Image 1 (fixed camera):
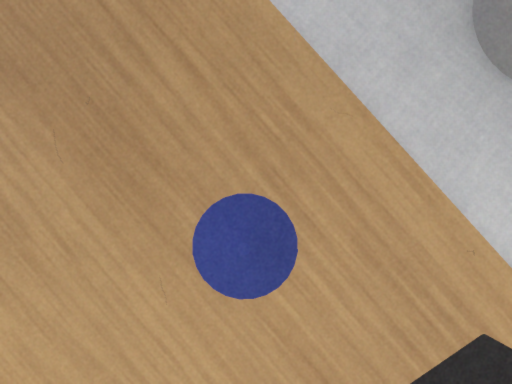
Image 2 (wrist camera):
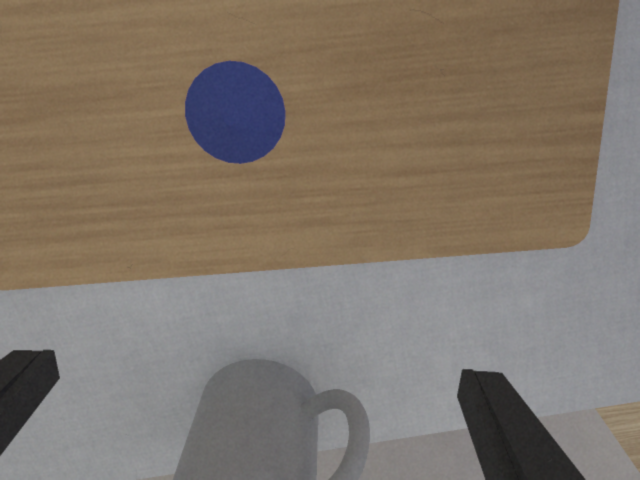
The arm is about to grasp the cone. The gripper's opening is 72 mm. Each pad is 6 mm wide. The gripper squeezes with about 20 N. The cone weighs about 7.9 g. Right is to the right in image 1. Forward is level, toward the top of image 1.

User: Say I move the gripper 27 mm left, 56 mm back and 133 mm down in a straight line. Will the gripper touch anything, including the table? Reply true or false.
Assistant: false
